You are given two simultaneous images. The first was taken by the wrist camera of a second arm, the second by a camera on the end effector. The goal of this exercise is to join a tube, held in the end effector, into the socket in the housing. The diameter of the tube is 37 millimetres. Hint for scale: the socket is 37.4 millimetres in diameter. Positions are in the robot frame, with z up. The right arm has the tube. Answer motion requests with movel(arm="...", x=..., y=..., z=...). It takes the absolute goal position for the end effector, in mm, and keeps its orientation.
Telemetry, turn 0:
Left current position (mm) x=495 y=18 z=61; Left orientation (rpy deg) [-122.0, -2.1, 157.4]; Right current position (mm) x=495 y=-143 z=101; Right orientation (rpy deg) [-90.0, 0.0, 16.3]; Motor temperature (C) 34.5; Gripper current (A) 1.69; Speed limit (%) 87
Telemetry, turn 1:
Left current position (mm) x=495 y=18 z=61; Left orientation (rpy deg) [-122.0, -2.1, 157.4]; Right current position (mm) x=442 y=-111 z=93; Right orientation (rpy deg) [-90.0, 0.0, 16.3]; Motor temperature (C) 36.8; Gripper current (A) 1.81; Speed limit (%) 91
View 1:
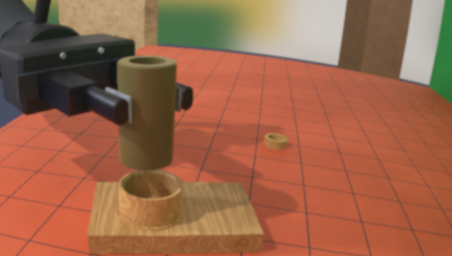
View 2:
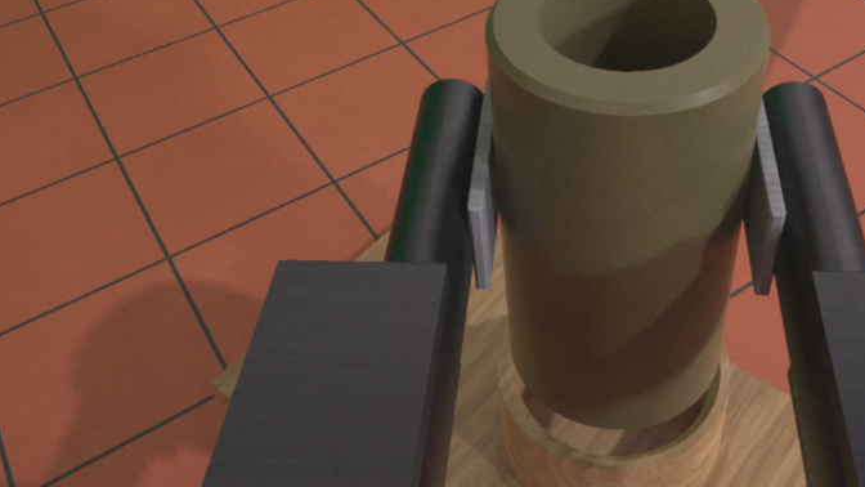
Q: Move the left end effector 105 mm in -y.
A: movel(arm="left", x=495, y=-87, z=61)

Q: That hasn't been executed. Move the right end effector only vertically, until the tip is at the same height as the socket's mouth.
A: movel(arm="right", x=442, y=-111, z=76)
